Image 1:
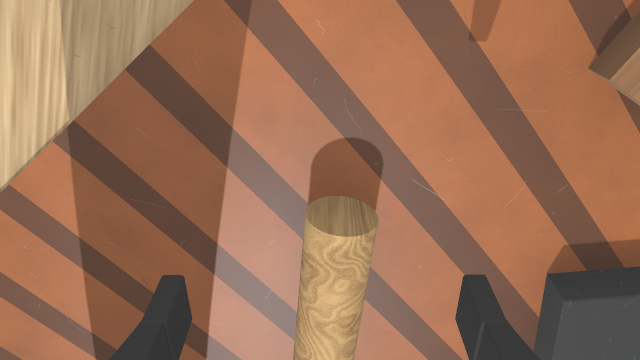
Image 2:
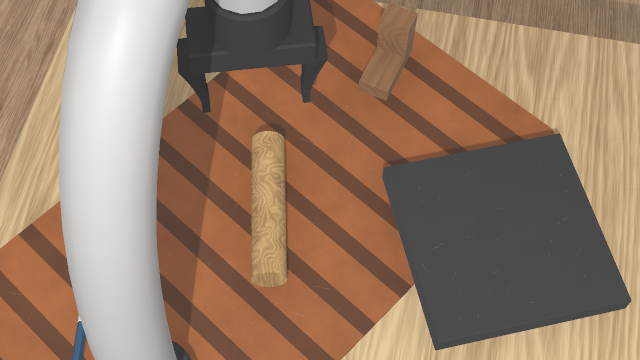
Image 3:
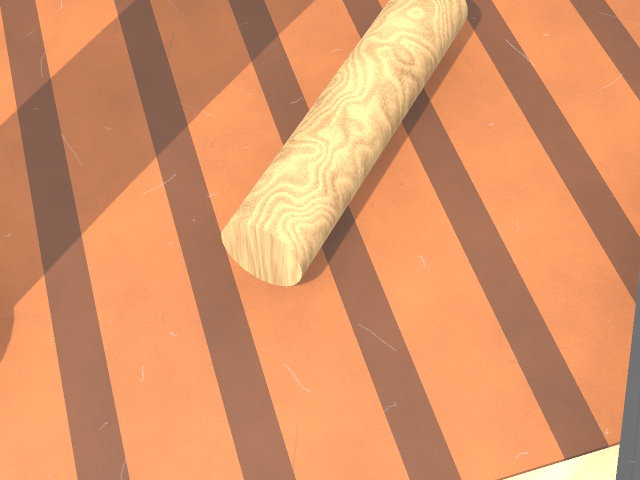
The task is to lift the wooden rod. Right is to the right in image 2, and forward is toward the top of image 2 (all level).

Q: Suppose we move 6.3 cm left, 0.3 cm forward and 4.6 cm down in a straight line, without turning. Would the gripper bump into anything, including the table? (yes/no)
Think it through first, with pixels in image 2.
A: Path of the gripper's tip: (256, 99) to (197, 122)
Height above the table: 8.0 cm to 3.5 cm
Nothing is in the way.
Answer: no
